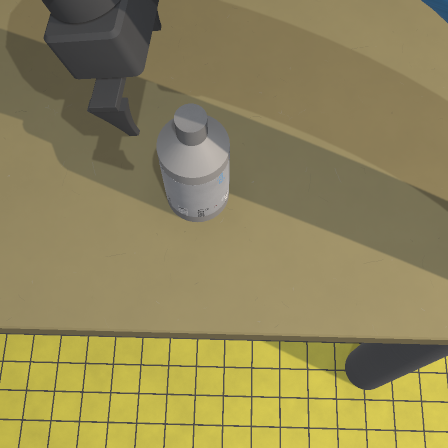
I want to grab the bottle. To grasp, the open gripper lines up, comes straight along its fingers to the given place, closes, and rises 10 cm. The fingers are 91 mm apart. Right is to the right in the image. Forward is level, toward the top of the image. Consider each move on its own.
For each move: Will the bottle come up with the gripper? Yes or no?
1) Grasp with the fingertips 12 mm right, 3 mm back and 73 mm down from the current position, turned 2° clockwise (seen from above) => No
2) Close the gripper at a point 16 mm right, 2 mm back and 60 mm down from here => No
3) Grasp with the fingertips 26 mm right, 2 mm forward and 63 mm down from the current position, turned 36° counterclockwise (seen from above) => Yes
